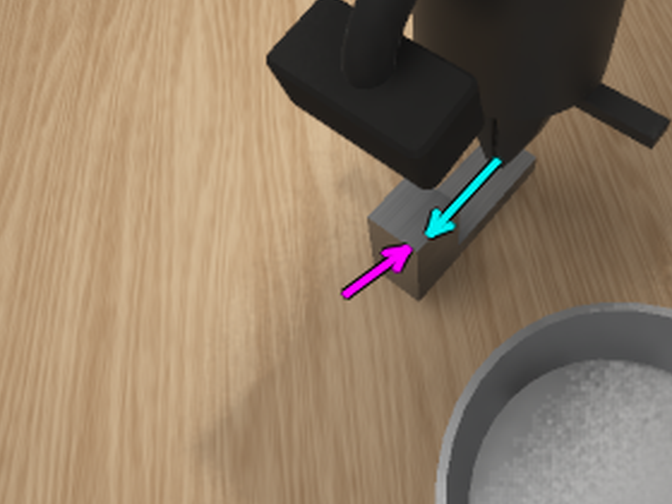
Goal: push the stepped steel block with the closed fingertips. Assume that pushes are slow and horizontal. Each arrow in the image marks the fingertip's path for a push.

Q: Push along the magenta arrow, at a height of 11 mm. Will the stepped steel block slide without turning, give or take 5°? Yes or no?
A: Yes

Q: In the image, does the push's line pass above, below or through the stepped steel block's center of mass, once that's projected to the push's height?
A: Through it

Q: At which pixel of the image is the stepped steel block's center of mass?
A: (438, 220)

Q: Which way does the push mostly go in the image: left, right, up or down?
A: right
